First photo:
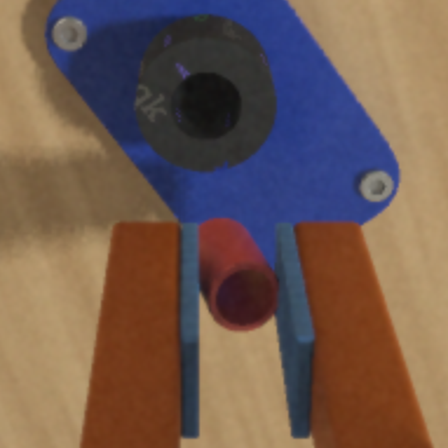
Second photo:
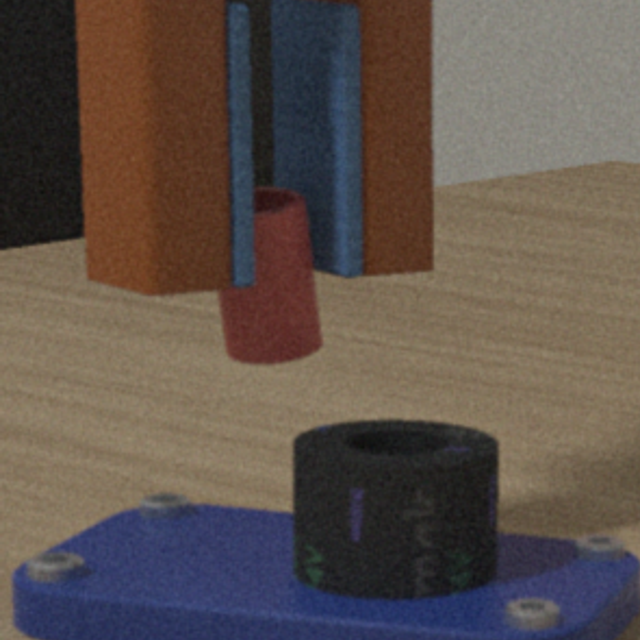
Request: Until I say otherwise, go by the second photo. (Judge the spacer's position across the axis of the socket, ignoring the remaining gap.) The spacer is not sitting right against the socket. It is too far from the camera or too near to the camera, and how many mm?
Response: Too far from the camera, by 16.2 mm.

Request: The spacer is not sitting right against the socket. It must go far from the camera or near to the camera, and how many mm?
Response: Near to the camera, by 16.2 mm.

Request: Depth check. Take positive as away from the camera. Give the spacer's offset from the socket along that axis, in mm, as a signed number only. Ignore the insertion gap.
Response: +16.2

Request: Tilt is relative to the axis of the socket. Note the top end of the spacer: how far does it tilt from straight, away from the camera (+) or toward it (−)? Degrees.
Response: -10°

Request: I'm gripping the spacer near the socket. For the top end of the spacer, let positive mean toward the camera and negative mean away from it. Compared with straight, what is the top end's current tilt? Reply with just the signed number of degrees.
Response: 10

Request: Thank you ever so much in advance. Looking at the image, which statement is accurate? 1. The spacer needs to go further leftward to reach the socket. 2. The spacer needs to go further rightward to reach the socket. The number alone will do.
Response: 2

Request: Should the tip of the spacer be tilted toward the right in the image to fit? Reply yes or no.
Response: no

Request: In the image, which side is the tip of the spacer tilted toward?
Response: Right

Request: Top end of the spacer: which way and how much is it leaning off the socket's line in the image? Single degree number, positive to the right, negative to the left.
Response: -7°
